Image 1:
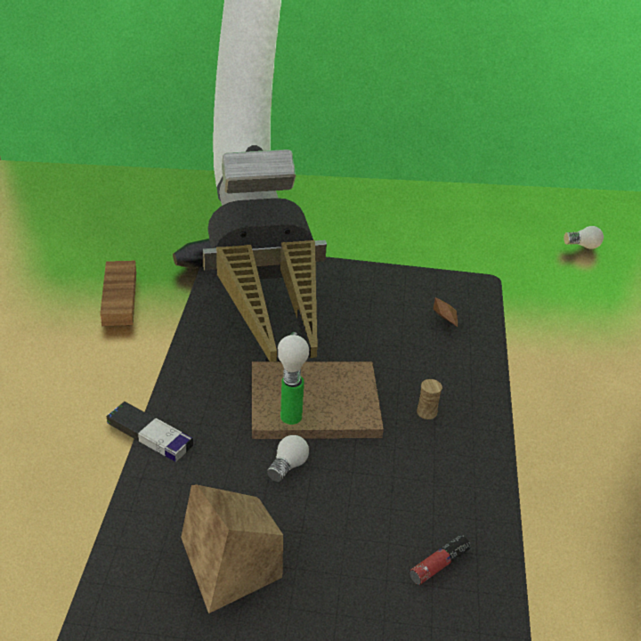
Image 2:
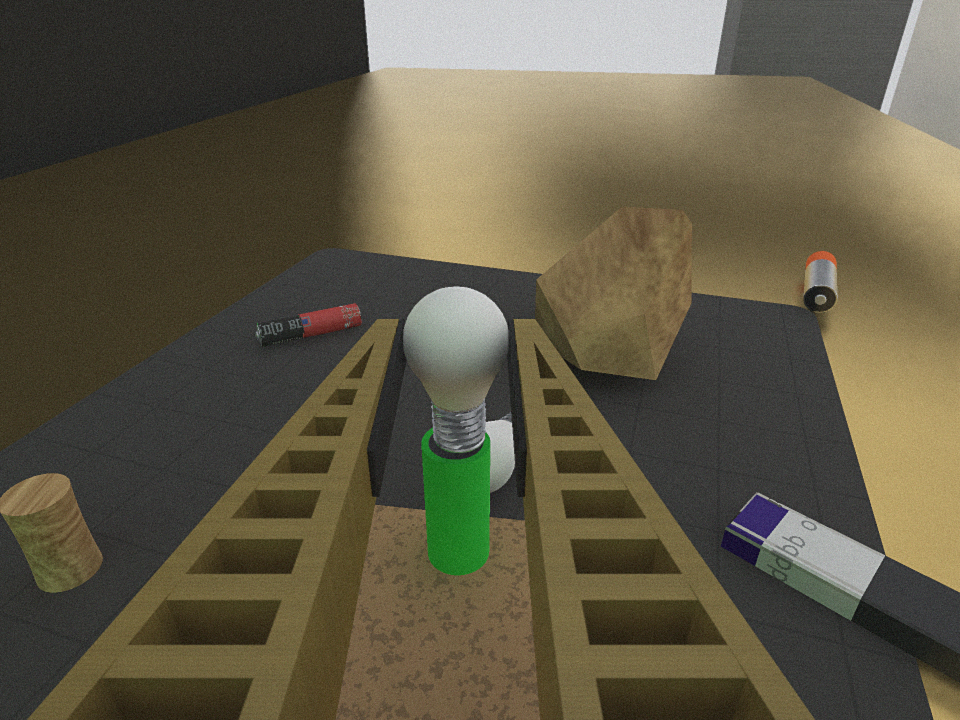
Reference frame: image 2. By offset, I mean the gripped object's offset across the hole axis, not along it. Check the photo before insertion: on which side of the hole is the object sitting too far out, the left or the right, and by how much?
The right, 0.9 mm
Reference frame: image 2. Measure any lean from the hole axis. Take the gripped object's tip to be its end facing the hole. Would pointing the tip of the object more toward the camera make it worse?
No
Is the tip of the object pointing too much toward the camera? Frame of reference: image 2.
No
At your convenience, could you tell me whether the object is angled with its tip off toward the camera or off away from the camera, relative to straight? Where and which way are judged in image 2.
Away
